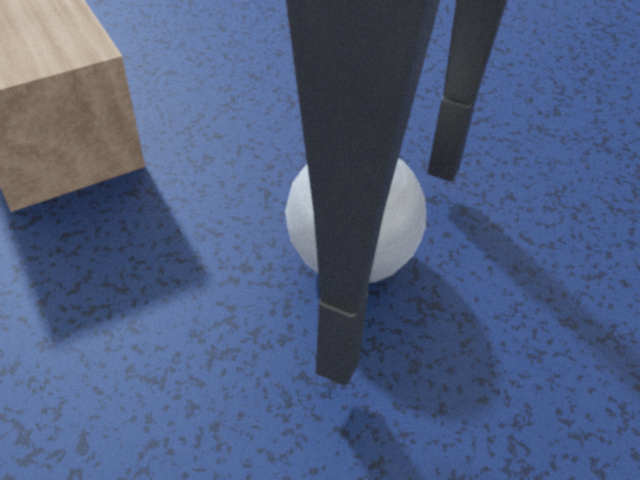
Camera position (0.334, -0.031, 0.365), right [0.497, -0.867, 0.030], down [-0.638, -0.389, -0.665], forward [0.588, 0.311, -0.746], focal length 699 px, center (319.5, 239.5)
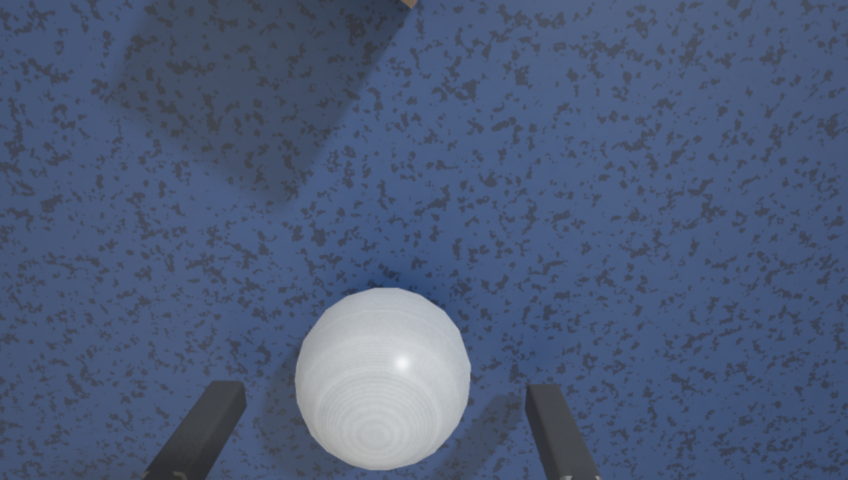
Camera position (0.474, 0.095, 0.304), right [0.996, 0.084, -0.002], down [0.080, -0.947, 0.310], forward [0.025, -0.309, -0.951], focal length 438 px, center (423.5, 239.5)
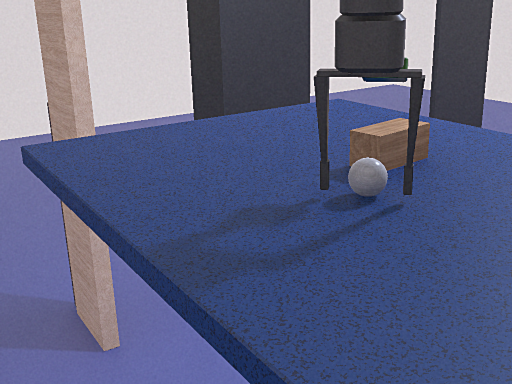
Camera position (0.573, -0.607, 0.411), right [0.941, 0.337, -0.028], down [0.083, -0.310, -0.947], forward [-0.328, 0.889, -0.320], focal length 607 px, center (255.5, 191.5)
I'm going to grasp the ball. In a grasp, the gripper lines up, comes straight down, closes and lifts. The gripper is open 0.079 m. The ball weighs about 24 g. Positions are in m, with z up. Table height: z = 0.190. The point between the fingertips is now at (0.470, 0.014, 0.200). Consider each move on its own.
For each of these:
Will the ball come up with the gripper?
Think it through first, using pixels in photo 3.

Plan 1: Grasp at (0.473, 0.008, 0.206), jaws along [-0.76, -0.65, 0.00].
Open fingertips: (334, 192) and (399, 182)
Their height above the table: 0.016 m
Way in: clear.
The fingers overlap it by 0.020 m from their tips.
They only catch its edge, so the first finger pushes it aside.
Answer: No.

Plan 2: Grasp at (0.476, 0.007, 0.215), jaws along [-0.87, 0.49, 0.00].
Open fingertips: (342, 172) and (402, 187)
Their height above the table: 0.025 m
Way in: clear.
The fingers overlap it by 0.013 m from their tips.
They meet a corner or a slope.
That's too steep for friction to hold.
Answer: No.

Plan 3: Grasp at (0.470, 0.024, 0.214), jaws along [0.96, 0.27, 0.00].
Open fingertips: (330, 176) and (404, 175)
Their height above the table: 0.024 m
Way in: clear.
The fingers overlap it by 0.018 m from their tips.
Width at the pads: 0.041 m
Once gripped, the pads press on it about 15° from head-on.
Weight: about 24 g
Center of mass: (367, 177), 0.005 m horizontally from the middle of where it's gripped
The pads can hold that.
Answer: Yes.
